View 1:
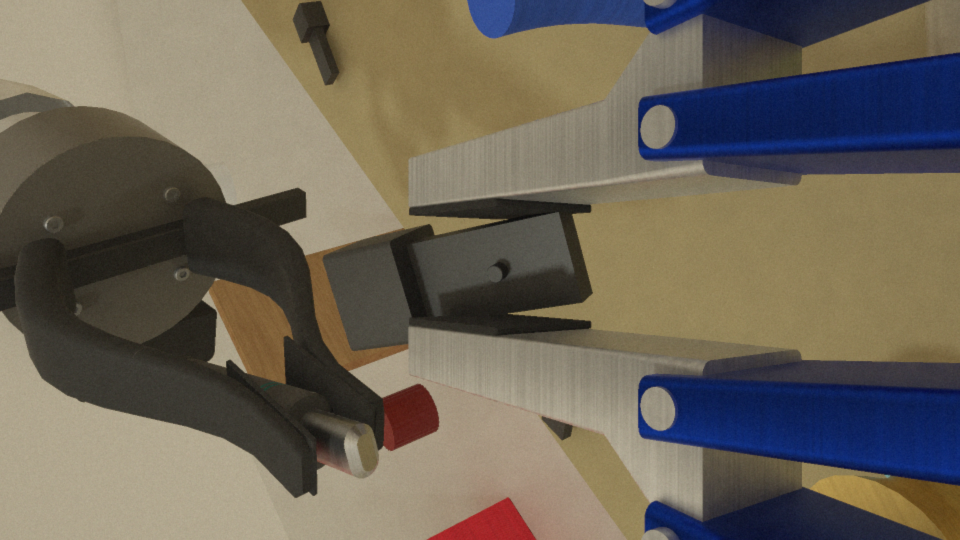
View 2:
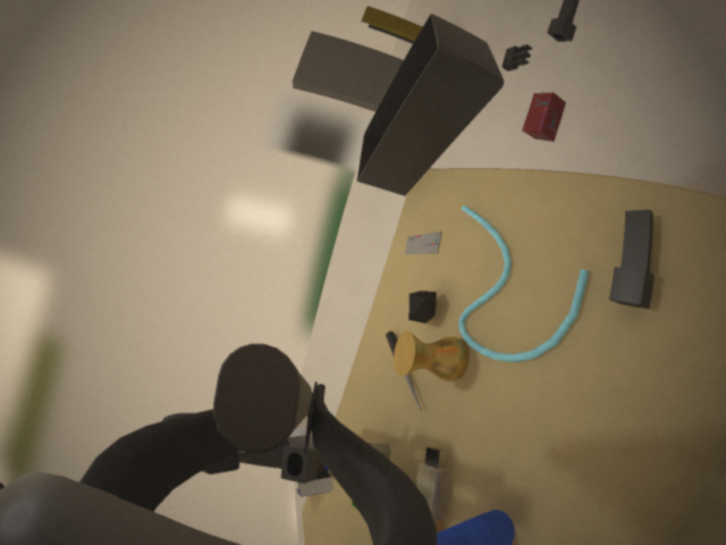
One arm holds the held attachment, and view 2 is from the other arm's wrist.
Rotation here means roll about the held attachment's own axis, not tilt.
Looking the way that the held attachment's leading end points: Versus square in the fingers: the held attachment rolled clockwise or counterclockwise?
Counterclockwise
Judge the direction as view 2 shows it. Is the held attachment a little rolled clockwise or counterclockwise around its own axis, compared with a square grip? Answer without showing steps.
Clockwise
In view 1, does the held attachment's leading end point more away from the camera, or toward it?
Away
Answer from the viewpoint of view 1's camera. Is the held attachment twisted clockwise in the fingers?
No
